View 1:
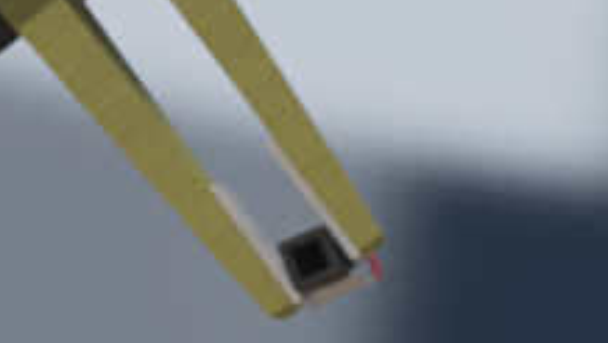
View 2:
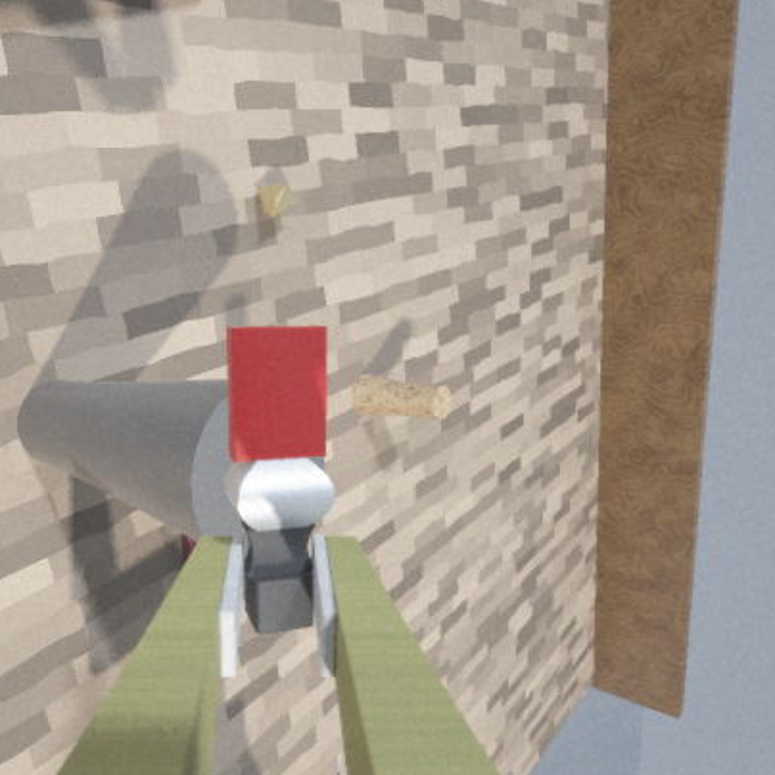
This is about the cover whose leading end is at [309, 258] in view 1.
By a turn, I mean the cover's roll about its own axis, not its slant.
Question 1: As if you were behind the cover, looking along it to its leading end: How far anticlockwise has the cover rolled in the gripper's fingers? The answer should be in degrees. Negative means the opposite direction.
15
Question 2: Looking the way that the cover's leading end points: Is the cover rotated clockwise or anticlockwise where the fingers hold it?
Anticlockwise
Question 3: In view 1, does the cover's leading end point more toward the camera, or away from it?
Toward
